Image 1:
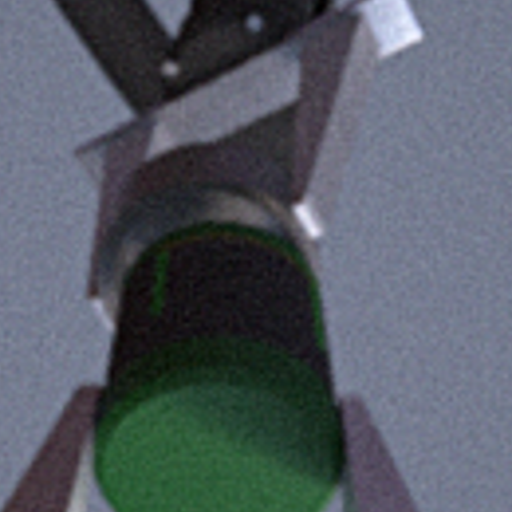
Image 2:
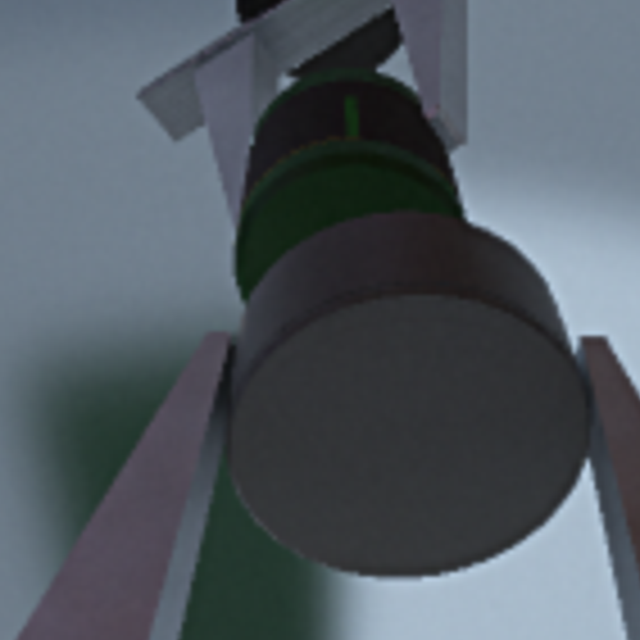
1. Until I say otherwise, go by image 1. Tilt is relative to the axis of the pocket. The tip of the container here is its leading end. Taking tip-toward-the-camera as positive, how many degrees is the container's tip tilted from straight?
2.3 degrees
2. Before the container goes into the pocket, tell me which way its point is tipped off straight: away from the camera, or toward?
Toward
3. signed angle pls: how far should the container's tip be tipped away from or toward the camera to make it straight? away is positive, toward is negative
+2.3°
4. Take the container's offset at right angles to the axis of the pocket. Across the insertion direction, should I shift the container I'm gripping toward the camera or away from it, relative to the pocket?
I should shift it away from the camera.
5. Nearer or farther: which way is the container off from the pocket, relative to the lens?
Nearer
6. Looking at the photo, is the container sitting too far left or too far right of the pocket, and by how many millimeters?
Too far right, 3.3 mm
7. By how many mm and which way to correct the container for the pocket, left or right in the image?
3.3 mm left
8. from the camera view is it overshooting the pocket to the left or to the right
to the right
